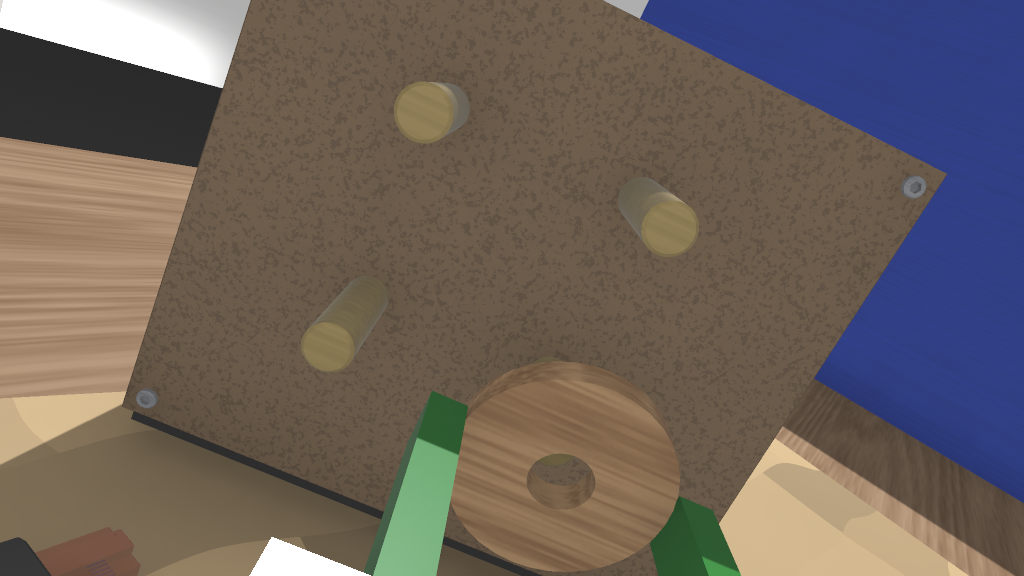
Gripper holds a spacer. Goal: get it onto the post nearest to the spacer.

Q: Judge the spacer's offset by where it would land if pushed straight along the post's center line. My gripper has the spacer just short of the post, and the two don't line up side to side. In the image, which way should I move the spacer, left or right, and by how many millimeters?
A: Left, 1.2 mm
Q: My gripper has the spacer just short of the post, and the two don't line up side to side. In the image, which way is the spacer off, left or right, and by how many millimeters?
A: Right, 1.2 mm
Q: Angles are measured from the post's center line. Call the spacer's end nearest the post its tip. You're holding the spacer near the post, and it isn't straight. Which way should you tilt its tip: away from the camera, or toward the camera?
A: away
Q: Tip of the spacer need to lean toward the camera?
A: No
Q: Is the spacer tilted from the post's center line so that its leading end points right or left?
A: right
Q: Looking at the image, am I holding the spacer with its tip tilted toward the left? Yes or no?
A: No
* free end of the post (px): [553, 445]
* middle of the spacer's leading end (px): [561, 458]
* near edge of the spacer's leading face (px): [552, 360]
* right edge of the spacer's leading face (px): [673, 455]
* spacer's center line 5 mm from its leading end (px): [560, 476]
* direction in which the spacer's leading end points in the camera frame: [0.07, -0.38, 0.92]
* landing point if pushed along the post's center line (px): [559, 445]
